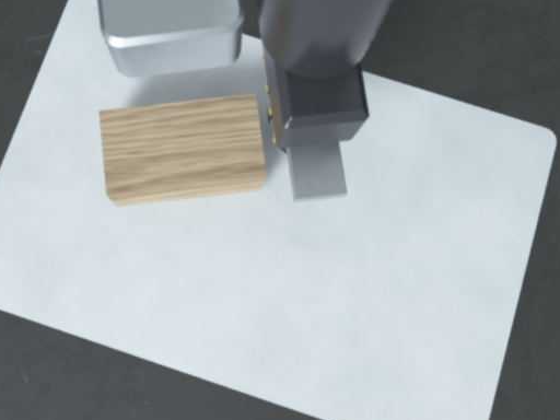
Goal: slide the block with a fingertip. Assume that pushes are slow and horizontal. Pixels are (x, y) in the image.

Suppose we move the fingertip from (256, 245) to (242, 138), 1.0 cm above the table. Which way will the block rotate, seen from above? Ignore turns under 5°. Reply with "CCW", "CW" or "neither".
CCW
